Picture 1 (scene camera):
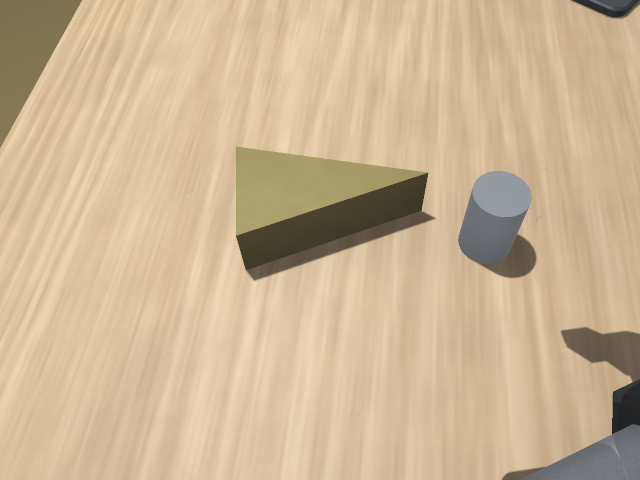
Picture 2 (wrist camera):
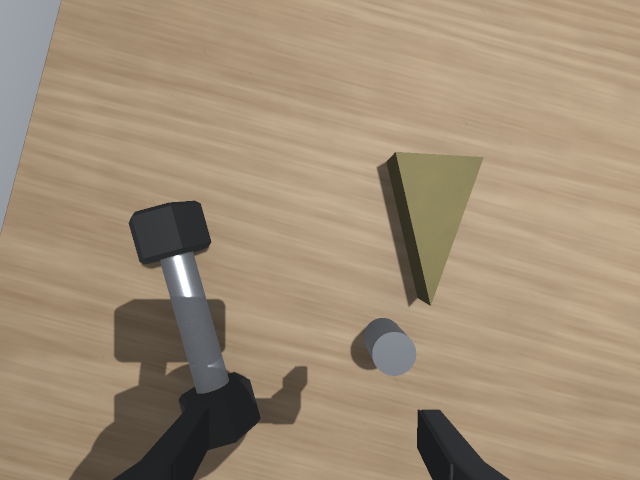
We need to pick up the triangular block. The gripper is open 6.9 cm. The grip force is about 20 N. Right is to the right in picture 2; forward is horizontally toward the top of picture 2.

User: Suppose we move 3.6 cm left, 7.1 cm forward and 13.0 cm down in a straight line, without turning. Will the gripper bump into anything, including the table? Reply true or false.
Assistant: false
